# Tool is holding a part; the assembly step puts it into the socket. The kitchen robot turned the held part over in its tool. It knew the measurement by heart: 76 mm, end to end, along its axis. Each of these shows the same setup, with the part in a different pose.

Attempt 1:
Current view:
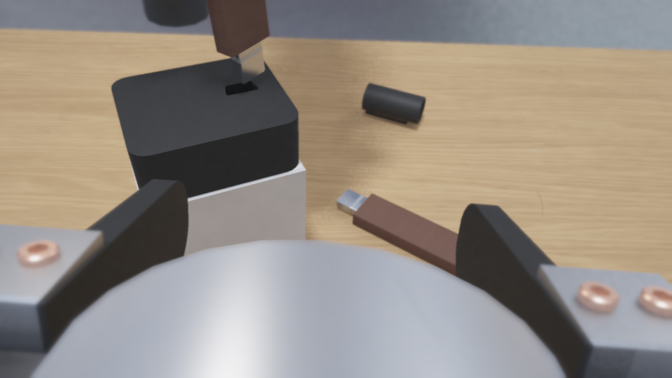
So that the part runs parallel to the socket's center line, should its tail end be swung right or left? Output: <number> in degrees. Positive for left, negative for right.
-4
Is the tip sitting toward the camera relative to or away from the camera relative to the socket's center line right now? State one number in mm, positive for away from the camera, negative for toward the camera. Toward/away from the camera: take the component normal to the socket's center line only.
1.0
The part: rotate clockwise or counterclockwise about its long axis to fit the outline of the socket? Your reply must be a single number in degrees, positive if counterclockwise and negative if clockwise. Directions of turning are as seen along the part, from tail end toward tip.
-29
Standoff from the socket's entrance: 4.4 mm

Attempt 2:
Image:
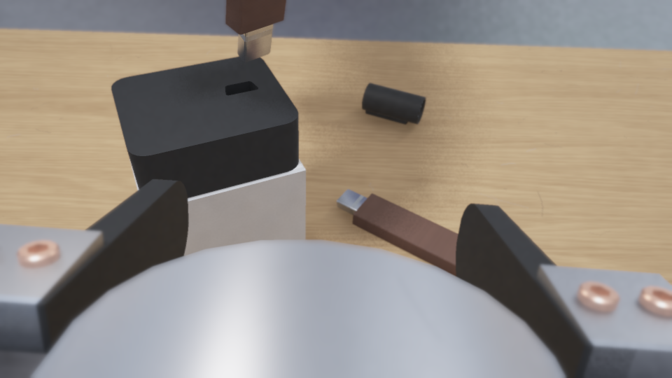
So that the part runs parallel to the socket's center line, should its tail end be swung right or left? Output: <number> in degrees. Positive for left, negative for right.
8
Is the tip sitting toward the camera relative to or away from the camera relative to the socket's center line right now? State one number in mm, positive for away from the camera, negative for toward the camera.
-1.9
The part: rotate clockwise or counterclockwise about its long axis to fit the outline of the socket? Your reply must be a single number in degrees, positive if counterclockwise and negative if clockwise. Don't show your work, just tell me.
-21
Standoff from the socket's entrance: 14.2 mm

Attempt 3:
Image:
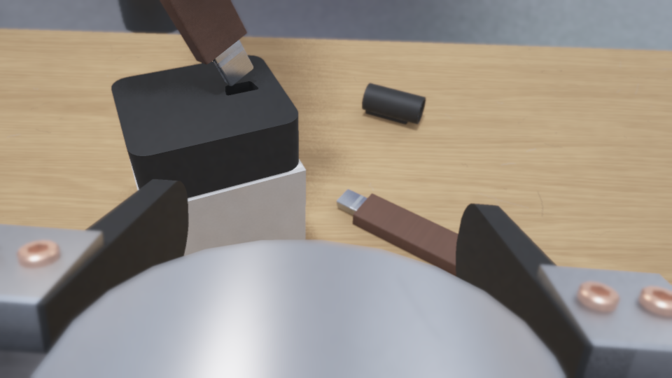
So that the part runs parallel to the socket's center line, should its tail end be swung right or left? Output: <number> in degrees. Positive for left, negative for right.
-22
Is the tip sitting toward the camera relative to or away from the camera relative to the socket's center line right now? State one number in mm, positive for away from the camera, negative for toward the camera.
1.6
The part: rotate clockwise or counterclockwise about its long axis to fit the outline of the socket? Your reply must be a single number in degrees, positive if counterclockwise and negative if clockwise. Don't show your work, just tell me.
-20
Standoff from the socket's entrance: 4.0 mm

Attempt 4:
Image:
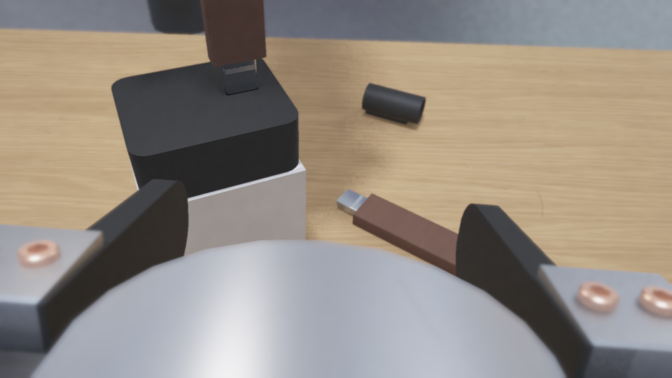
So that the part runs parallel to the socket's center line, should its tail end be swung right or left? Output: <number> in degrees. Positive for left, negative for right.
0
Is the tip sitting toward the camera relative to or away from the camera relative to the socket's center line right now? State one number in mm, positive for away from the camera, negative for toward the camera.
0.0
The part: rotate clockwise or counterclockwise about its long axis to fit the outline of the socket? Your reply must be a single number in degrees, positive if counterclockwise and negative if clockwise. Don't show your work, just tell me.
0
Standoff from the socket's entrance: 0.1 mm

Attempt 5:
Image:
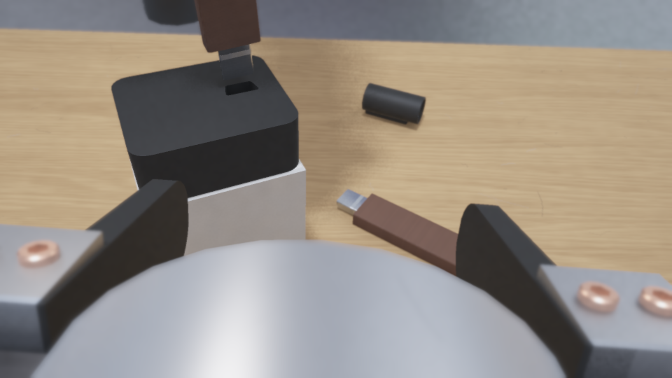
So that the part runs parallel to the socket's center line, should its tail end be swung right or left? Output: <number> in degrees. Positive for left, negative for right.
-3
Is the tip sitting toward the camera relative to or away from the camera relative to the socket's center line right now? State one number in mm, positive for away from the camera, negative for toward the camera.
4.2
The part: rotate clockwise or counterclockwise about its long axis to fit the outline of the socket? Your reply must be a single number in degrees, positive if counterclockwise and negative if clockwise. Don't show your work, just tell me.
0
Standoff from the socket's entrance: 3.5 mm

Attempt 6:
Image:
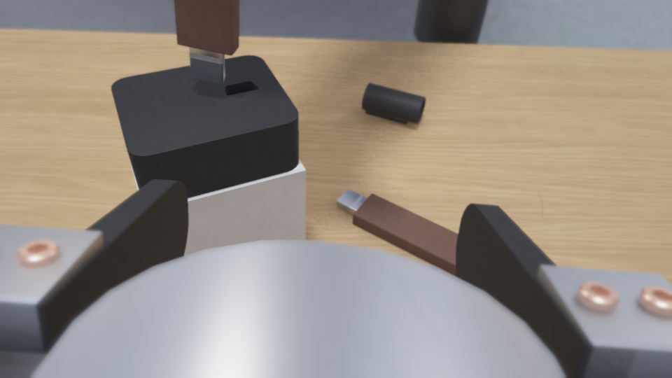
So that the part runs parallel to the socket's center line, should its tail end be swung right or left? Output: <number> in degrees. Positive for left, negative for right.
5
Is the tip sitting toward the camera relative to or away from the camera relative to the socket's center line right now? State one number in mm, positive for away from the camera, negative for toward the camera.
-2.7
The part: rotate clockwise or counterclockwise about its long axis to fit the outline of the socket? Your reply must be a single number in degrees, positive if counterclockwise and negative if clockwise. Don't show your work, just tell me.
35
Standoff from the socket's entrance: 6.5 mm
